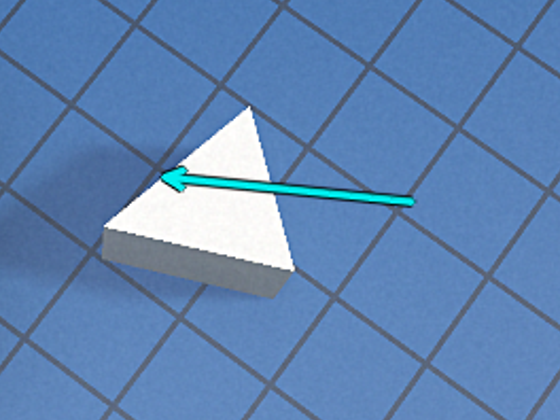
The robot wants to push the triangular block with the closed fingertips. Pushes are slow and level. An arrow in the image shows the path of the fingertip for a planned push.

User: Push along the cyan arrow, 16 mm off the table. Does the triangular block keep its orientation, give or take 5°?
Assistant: No.
